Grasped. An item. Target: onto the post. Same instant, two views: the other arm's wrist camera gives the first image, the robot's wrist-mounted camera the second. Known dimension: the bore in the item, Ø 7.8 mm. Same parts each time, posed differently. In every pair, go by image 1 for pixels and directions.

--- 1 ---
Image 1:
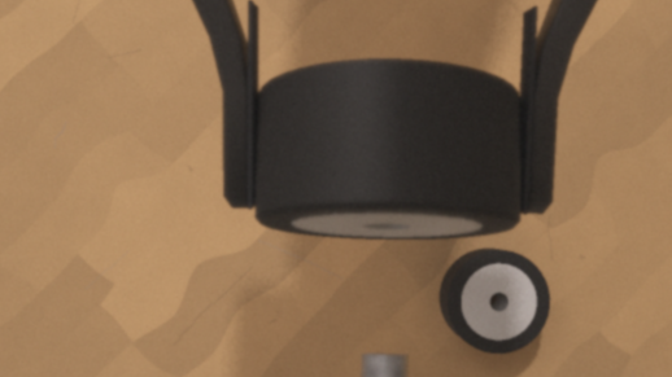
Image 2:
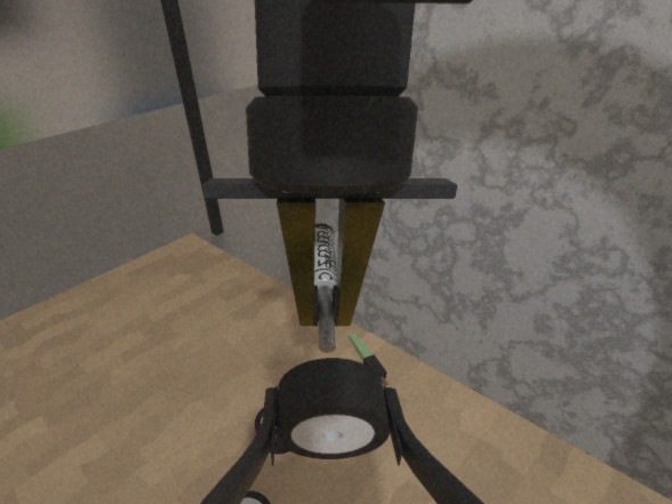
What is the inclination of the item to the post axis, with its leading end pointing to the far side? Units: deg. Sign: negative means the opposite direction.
0.0
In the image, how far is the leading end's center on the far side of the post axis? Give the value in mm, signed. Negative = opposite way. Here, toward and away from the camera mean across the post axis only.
0.0
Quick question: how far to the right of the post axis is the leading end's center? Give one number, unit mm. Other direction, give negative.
0.0

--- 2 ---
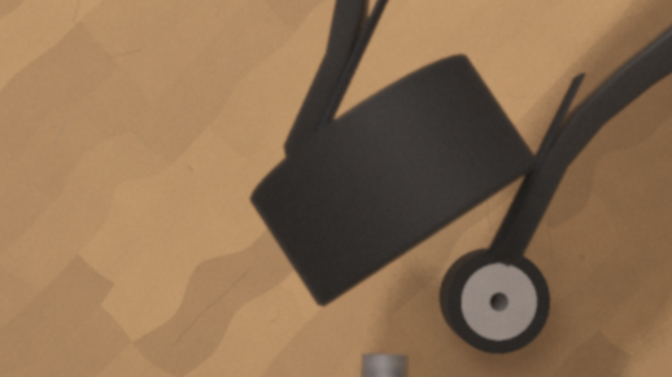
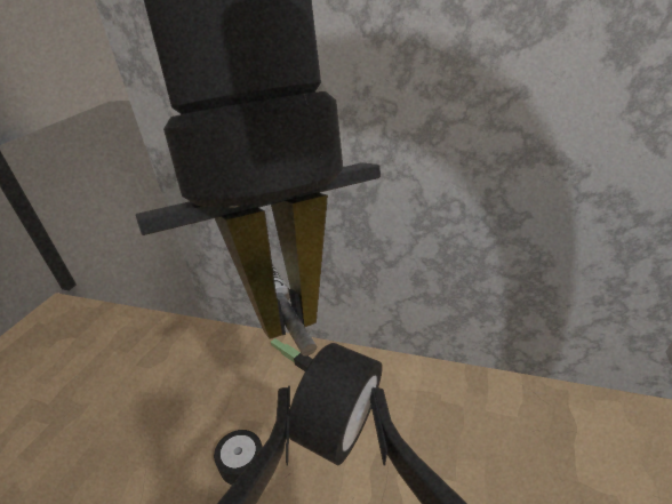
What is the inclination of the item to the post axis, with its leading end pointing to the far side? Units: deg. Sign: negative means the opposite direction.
5.1
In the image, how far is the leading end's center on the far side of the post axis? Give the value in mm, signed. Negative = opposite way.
1.7
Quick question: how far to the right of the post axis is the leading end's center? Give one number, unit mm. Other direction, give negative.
6.9

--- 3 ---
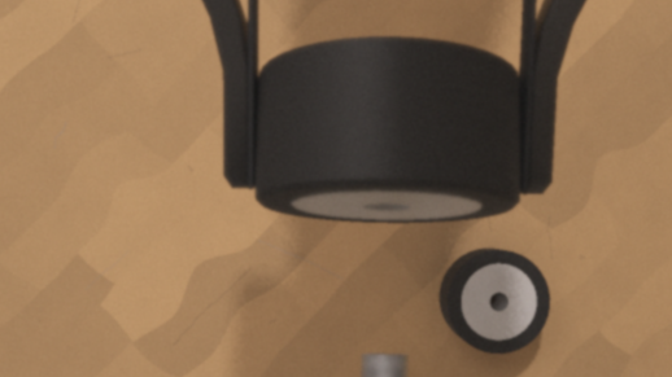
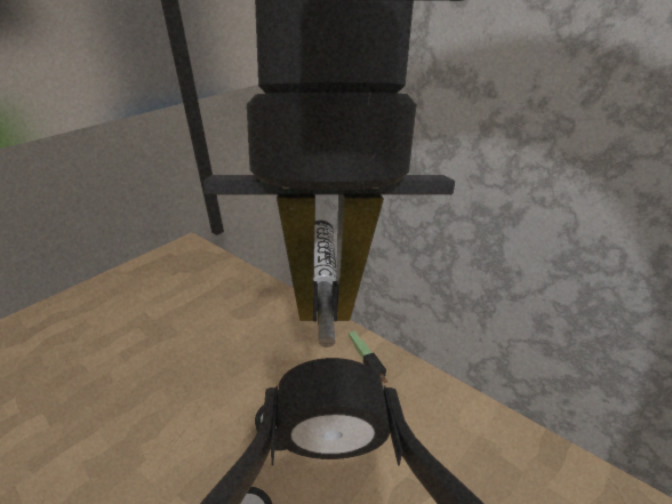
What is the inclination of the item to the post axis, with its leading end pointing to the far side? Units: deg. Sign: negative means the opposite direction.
0.0
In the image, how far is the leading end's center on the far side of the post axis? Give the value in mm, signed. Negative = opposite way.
0.0
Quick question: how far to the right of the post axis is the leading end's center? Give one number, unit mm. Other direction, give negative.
-0.1

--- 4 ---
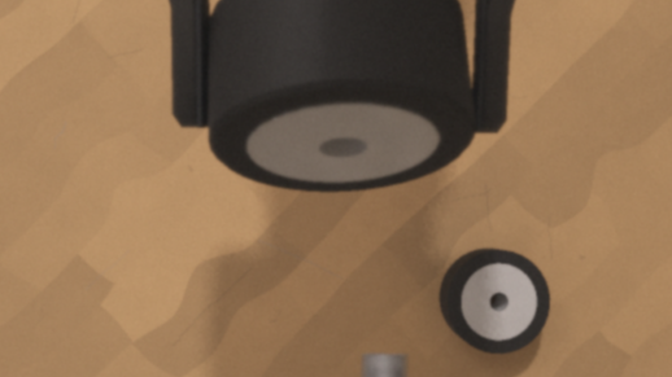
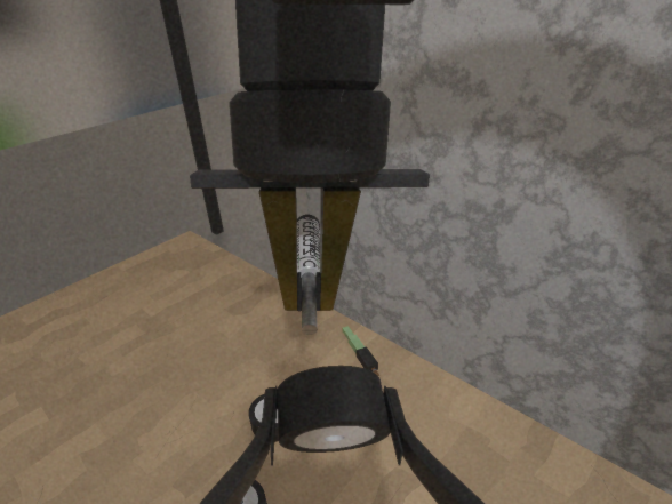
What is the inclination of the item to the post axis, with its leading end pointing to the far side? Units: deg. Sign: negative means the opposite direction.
-10.7
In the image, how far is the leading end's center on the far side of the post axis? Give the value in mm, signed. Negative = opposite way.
-2.8
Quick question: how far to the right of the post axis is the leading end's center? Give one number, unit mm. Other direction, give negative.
-7.2

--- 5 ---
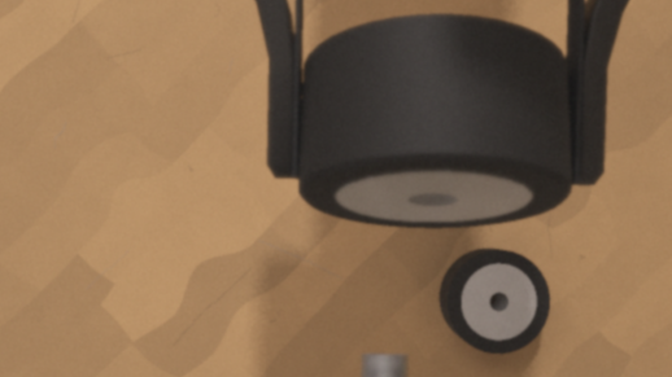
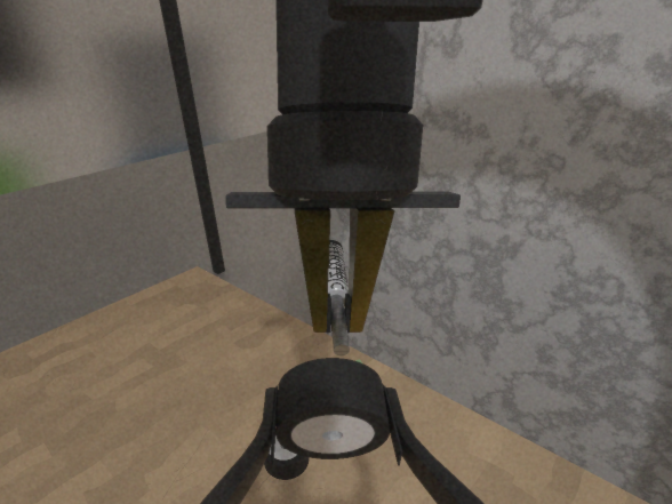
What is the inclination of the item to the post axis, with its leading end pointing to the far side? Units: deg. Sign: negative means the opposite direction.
-5.8
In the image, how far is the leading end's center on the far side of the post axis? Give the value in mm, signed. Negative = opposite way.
-3.4
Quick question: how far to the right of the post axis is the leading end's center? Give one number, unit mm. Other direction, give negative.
7.3
